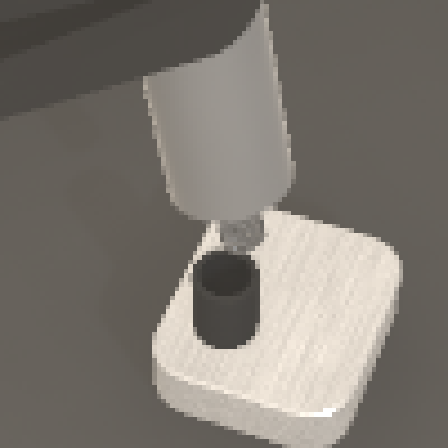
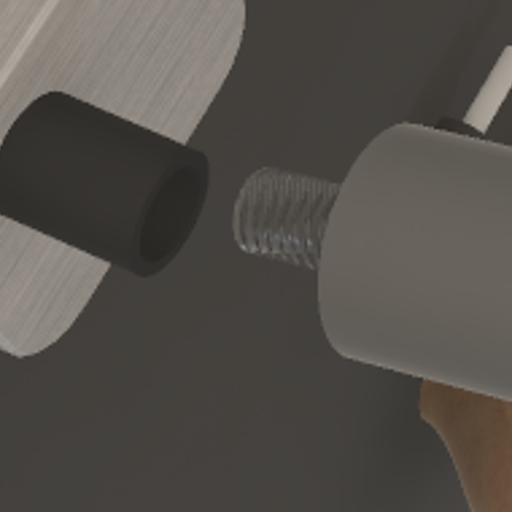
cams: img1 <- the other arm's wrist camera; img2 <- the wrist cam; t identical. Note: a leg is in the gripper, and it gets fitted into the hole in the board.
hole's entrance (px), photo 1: [225, 274]
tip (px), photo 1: [243, 239]
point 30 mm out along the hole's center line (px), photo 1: [225, 153]
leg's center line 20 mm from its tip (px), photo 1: [224, 144]
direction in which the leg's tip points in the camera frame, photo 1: [0.17, 0.63, 0.76]
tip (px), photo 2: [257, 209]
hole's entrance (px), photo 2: [170, 213]
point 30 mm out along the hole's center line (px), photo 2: [481, 349]
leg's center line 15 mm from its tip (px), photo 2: [407, 246]
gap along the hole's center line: 6 mm
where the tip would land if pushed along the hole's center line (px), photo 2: [198, 183]
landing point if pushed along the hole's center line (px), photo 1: [243, 261]
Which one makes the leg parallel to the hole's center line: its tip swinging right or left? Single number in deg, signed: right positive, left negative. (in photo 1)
-9
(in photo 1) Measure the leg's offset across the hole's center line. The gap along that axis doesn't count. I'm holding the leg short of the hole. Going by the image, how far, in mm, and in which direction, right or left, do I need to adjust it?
3 mm, left
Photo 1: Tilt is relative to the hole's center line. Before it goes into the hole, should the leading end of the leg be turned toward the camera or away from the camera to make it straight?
away
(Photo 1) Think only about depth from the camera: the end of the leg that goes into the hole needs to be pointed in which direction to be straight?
Away from the camera
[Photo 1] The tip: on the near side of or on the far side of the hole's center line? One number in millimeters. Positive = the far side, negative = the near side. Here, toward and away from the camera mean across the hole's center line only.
3
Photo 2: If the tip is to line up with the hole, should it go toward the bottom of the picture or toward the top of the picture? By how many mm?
down, 3 mm
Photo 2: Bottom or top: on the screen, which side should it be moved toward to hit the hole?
bottom
